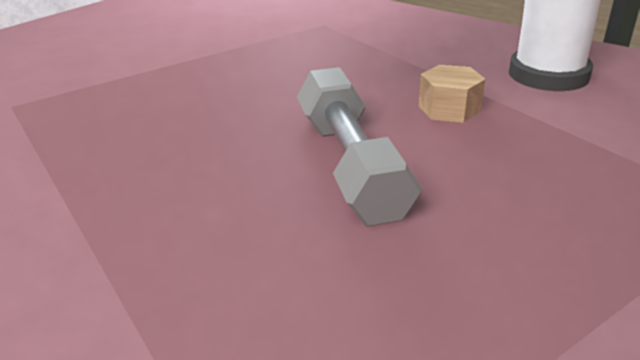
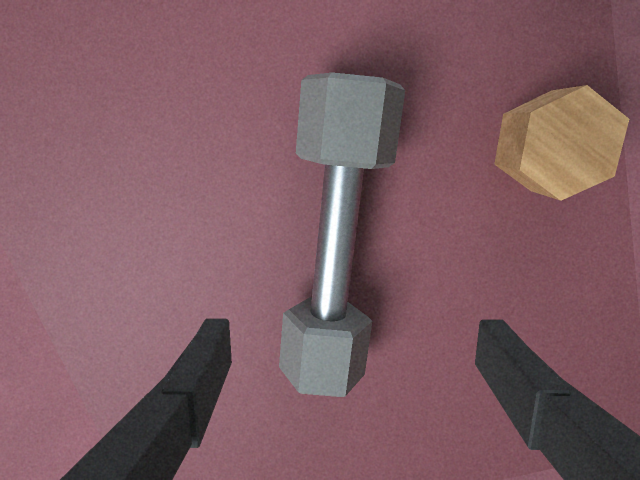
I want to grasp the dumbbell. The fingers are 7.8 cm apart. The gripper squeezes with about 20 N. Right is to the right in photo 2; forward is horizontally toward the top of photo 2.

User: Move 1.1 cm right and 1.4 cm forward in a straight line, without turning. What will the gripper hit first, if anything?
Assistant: Nothing
